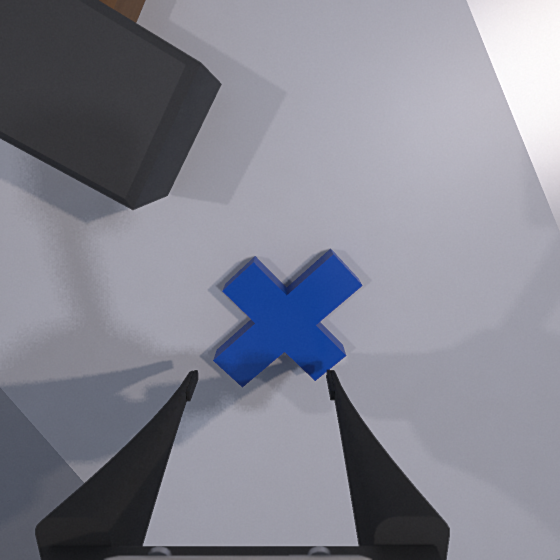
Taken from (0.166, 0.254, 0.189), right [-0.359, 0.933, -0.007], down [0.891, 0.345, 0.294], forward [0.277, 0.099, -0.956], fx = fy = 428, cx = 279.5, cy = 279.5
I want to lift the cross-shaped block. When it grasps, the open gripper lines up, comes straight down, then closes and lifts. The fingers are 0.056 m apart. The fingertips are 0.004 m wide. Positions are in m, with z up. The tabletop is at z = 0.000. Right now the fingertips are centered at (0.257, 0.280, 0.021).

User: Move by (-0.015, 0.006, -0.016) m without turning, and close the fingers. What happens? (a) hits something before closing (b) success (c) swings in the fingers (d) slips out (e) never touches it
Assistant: b
